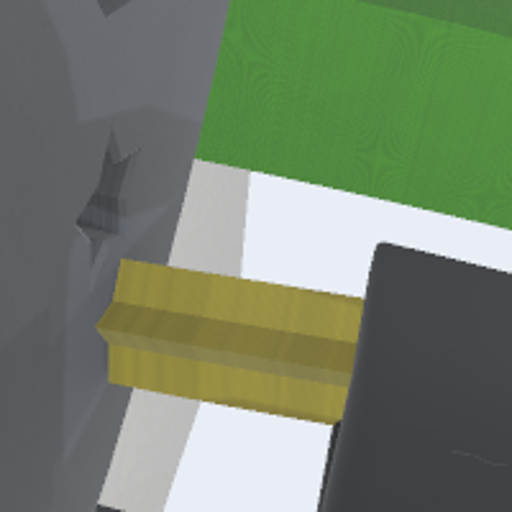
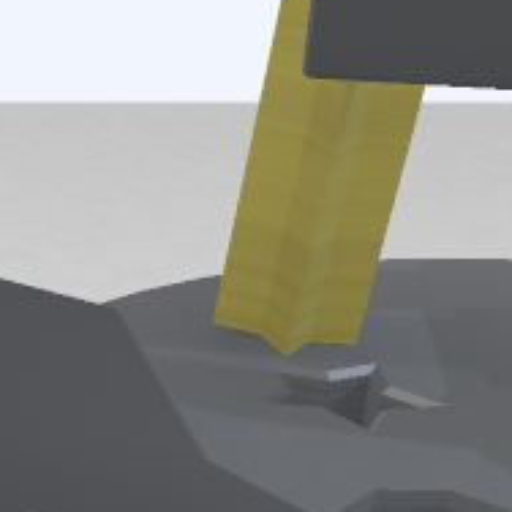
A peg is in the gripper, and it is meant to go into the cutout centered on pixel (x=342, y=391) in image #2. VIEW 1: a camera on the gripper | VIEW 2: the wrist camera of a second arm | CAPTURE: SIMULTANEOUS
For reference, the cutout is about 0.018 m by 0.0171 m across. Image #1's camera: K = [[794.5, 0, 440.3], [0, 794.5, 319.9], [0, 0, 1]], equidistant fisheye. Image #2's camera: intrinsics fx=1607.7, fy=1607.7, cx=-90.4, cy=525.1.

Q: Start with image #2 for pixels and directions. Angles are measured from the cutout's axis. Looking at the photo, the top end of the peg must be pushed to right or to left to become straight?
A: left

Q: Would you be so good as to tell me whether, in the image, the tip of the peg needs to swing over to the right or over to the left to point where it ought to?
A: It needs to swing 5° over to the right.

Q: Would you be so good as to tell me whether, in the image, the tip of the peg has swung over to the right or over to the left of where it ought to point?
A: It has swung 5° over to the left.

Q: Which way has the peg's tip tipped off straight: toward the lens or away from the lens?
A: Away from the lens, by 5°.

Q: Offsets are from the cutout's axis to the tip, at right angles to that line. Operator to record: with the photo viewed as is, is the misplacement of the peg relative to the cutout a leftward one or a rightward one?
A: Leftward

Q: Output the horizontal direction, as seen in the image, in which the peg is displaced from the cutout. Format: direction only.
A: left

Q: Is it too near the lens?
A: No

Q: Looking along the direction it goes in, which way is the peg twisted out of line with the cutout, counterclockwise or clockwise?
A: It's twisted 11° clockwise out of line.

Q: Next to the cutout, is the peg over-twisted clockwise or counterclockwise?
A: clockwise
